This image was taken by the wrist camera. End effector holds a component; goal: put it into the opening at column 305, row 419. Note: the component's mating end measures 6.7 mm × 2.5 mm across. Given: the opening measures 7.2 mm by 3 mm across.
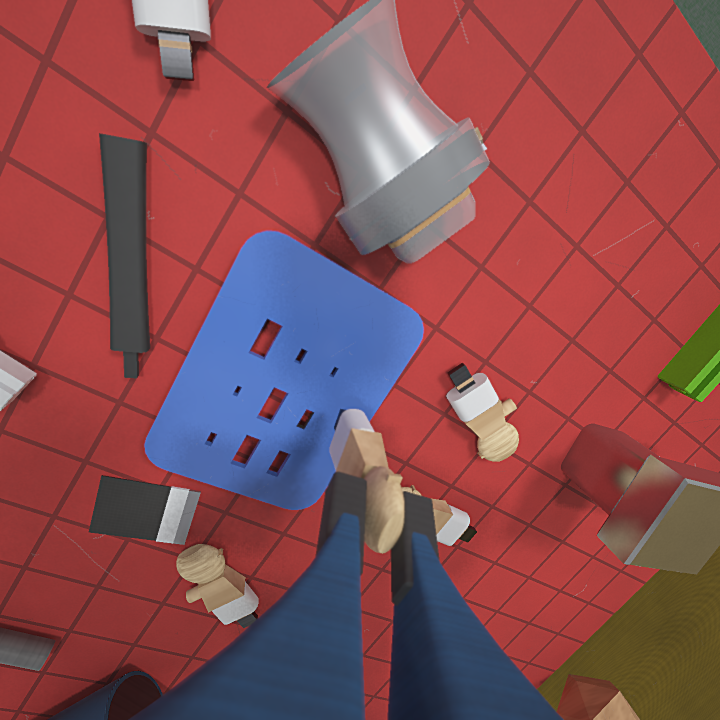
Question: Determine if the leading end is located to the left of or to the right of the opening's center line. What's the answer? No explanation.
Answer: right
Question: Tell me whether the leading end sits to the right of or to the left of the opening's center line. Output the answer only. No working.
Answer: right
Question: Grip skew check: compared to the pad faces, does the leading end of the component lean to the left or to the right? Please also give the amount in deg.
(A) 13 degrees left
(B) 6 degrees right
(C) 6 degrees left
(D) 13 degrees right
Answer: A
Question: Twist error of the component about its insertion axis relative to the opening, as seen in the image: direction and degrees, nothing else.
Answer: counterclockwise 12°
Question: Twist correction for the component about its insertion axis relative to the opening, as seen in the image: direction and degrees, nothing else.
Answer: clockwise 12°
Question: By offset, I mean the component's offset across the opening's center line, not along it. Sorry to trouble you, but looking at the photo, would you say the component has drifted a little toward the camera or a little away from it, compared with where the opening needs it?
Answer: toward
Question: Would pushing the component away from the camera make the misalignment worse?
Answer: No
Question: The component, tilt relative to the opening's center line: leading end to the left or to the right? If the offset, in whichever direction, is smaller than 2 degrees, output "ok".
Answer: left
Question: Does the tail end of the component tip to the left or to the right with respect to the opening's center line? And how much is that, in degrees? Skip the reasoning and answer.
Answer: 3 degrees right
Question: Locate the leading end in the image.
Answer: (340, 418)
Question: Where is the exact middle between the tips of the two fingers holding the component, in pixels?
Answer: (378, 494)
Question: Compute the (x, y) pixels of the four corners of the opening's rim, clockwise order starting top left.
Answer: (306, 408), (314, 412), (304, 429), (296, 426)
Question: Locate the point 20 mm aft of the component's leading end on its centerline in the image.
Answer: (357, 456)
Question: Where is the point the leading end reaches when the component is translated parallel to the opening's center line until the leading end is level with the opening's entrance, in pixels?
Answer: (334, 400)
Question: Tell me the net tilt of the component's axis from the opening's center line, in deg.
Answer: 3
